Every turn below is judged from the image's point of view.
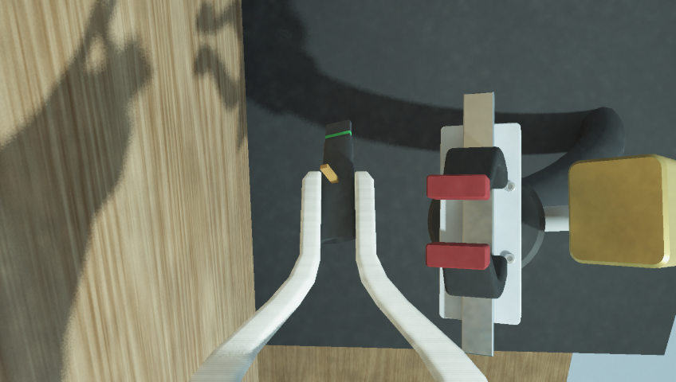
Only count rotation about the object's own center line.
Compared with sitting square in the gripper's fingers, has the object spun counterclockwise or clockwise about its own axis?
Counterclockwise
